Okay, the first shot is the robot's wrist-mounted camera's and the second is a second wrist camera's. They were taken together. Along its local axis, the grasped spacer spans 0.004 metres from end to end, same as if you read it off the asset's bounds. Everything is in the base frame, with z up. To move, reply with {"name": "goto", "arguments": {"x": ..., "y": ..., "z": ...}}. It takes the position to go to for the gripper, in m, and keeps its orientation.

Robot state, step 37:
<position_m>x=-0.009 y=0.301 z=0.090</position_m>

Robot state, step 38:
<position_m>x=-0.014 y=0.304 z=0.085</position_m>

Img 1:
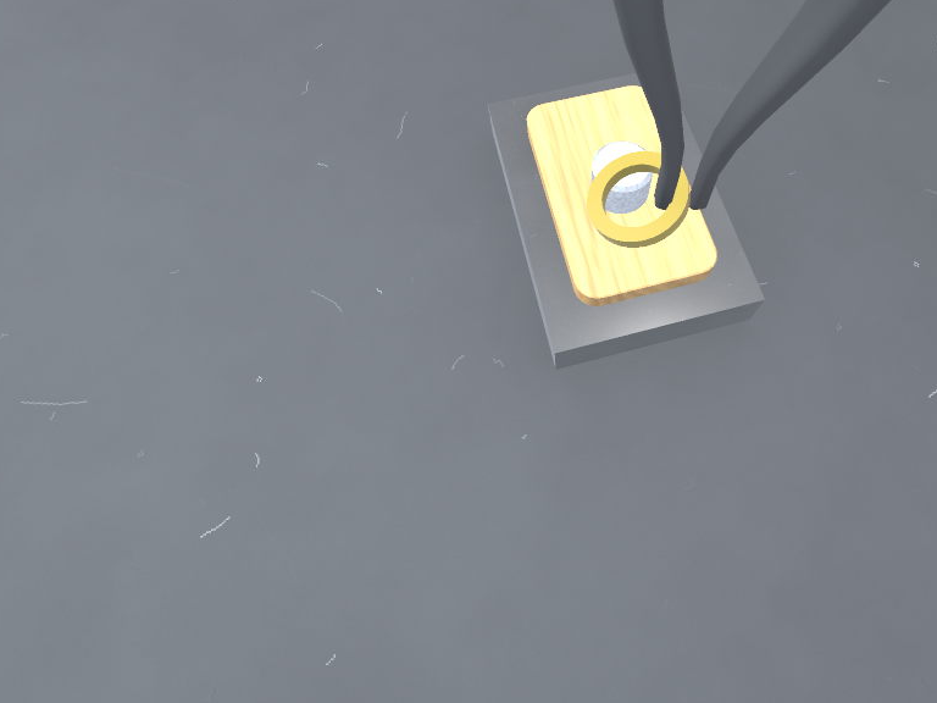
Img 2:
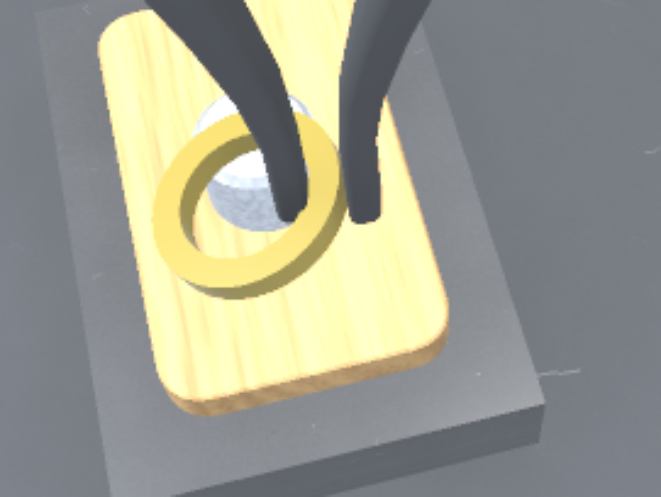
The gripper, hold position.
{"name": "goto", "arguments": {"x": -0.014, "y": 0.304, "z": 0.085}}

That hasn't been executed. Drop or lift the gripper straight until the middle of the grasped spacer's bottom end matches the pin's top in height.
{"name": "goto", "arguments": {"x": -0.014, "y": 0.304, "z": 0.075}}

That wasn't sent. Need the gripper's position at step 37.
x=-0.009 y=0.301 z=0.090
